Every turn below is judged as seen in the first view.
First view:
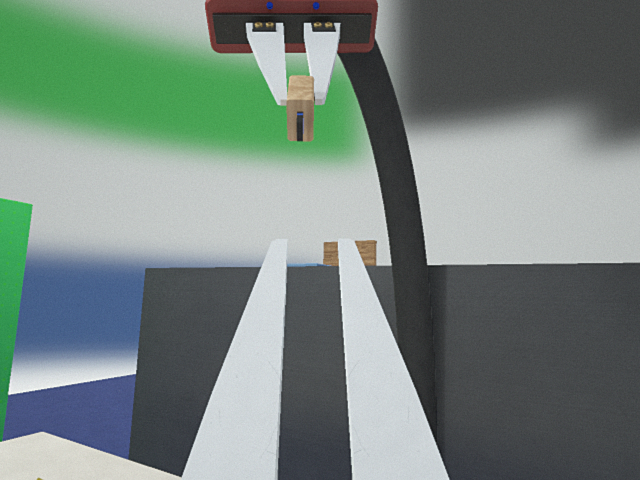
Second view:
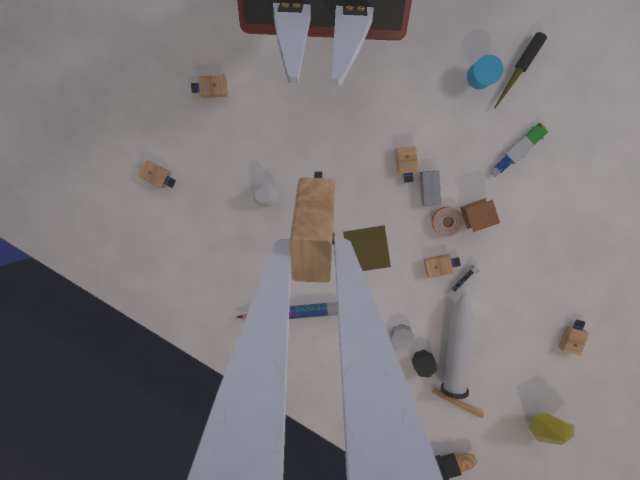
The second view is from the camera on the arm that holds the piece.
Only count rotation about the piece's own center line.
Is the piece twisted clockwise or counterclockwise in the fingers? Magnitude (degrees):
0.0 degrees

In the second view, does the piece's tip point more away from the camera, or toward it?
away

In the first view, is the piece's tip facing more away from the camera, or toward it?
toward
